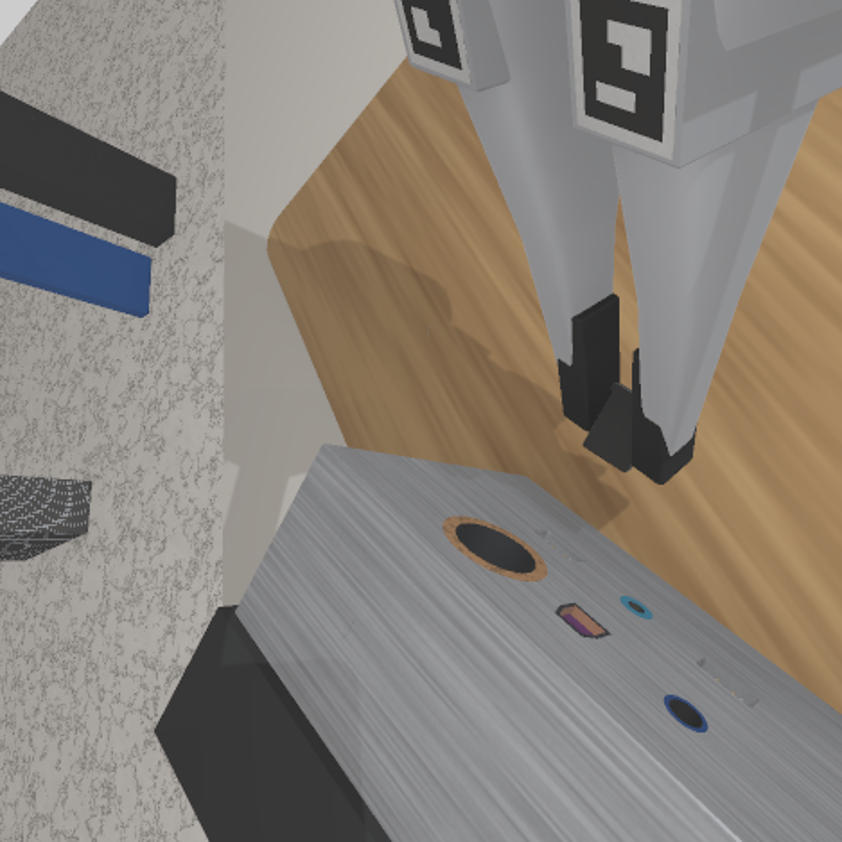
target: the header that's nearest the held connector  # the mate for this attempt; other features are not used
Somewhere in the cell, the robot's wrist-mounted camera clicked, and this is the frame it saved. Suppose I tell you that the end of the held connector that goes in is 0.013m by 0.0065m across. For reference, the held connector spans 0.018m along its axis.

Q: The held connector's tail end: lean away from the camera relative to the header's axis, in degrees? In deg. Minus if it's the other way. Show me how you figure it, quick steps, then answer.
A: If it were straight, the held connector would be seen about 82° from end-on
It's seen about 78° from end-on
Its tail end leans 82 - 78 = 4° towards the camera, so its leading end points away from the camera
=> -4
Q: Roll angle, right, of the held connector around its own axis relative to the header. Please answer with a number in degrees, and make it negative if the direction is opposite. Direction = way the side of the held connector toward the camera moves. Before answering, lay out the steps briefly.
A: Across its leading end, its midline runs from [584, 444] to [627, 472]
Matched to the header, that would run from [588, 444] to [625, 472]
So it's rolled about 17° right
=> 17
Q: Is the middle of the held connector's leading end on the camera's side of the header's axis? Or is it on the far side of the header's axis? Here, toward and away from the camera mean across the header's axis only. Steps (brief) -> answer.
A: Leading end at [606, 458], header at [560, 546]
Gap along the axis ≈ 24.3 mm
Pushed straight in, it lands at [559, 541]
Its miss has a component of 3.7 px away from the camera
Scale that way ≈ 1.23 px/mm
Offset = 3.7 / 1.23 = 3.0 mm
=> far side
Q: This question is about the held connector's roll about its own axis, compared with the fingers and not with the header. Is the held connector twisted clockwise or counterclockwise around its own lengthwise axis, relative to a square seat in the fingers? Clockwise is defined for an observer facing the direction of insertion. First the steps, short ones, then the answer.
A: Across its leading end, its midline runs from [584, 444] to [627, 472]
Square in the fingers, that would run from [588, 444] to [625, 472]
So it's rolled about 17° counterclockwise
=> counterclockwise
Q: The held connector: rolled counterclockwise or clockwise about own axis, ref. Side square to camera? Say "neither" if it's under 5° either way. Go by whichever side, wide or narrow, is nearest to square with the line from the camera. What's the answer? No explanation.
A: clockwise
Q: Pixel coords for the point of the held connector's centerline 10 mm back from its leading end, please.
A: [626, 424]
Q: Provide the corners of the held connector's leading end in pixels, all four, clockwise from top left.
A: [580, 445], [588, 443], [630, 470], [624, 473]
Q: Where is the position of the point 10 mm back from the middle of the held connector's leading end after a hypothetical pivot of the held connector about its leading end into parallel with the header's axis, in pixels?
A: [625, 423]
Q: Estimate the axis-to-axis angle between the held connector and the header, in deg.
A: 4
